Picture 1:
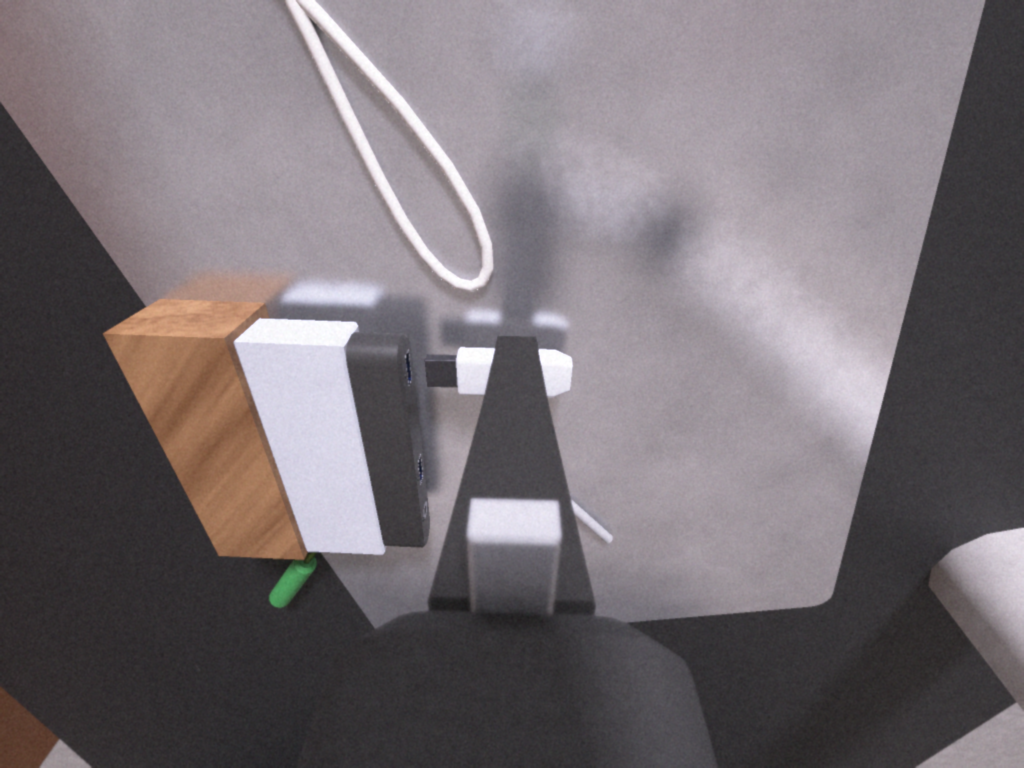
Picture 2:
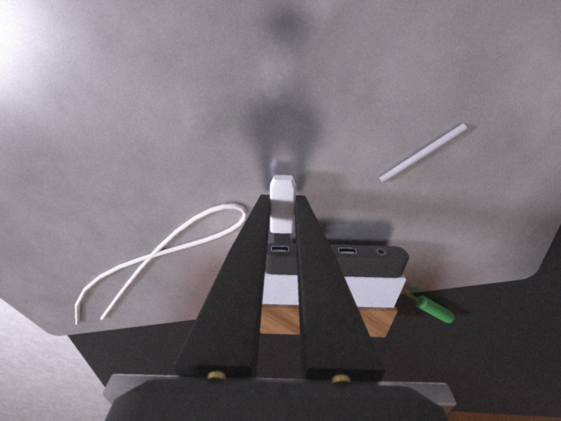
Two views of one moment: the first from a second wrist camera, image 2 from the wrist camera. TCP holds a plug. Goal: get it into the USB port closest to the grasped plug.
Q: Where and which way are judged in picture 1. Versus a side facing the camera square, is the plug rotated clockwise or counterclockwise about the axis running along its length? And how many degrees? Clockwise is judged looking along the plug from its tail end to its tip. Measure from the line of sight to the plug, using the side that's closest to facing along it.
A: counterclockwise, 32.4°
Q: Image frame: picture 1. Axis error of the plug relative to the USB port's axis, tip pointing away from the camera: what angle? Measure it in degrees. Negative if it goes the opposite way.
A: -0.6
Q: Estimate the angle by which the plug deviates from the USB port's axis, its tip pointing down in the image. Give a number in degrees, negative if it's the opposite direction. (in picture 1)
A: 0.8
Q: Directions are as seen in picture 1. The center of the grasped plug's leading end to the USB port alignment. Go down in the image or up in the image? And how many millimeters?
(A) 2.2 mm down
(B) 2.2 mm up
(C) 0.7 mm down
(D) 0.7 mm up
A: D
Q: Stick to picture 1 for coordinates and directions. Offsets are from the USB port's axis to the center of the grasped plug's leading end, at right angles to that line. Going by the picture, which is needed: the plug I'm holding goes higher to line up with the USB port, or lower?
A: higher
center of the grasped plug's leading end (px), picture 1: (426, 370)
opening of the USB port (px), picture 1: (408, 368)
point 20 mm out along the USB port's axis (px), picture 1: (462, 370)
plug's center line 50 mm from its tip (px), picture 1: (559, 374)
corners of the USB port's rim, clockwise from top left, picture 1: (408, 349), (411, 378), (408, 385), (405, 356)
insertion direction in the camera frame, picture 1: [-1.00, -0.04, 0.02]
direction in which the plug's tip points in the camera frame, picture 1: [-1.00, -0.02, 0.01]
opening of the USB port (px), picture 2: (279, 248)
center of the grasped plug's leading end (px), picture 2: (281, 241)
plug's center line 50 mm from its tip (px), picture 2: (283, 182)
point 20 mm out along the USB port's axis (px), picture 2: (280, 228)
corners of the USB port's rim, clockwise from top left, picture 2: (271, 246), (288, 246), (288, 251), (271, 250)
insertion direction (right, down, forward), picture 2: [-0.02, 0.82, 0.57]
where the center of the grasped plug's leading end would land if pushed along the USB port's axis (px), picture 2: (281, 248)
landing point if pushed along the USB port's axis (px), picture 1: (409, 370)
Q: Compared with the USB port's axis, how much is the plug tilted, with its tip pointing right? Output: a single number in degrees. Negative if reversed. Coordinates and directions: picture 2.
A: 0.4
